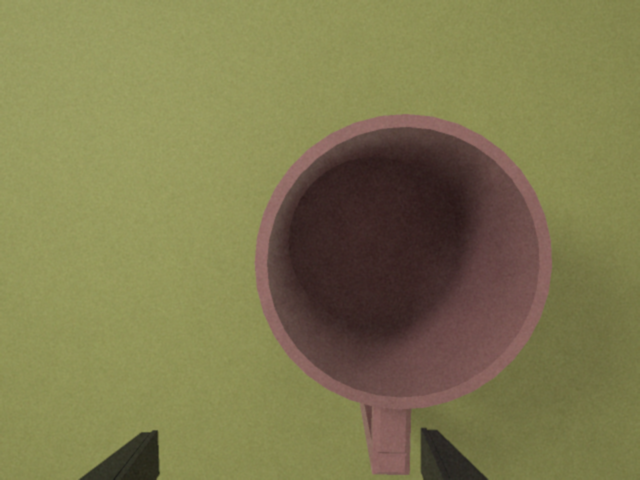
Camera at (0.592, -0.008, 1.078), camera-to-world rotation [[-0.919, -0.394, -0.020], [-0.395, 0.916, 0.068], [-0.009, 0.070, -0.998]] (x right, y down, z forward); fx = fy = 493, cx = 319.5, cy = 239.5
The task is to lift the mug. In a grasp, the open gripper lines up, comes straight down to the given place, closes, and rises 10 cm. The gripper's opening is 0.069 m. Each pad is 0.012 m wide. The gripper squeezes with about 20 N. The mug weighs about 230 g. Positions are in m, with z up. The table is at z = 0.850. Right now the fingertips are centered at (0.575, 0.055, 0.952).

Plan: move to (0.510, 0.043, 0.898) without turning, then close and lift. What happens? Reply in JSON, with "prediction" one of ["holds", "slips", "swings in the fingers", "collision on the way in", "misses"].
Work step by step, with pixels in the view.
Open fingertips: (377, 420) and (563, 418)
Their height above the table: 0.048 m
Way in: a finger hits the mug at (386, 452).
Answer: {"prediction": "collision on the way in"}

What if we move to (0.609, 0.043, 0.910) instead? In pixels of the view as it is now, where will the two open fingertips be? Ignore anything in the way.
(119, 324) and (318, 322)

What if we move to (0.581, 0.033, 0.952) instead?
(168, 368) and (433, 366)
